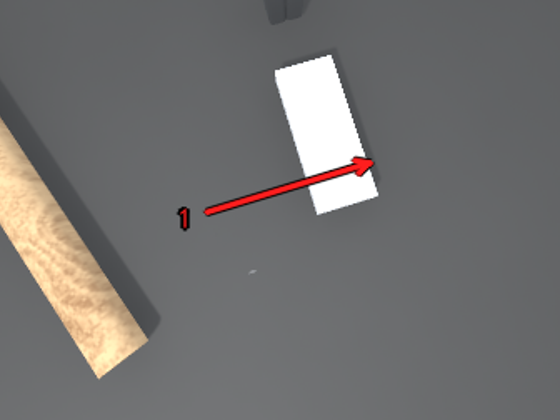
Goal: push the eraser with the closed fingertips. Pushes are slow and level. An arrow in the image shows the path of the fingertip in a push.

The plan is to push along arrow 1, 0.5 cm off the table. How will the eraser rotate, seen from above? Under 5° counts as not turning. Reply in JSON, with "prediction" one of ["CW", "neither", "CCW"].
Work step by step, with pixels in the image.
The push goes from (207, 212) to (369, 162).
In the image, it goes mostly right.
The center of mass is at (323, 135).
The push's line passes below the center of mass.
Pushing right, below the center of mass, turns it counterclockwise.
Answer: {"prediction": "CCW"}
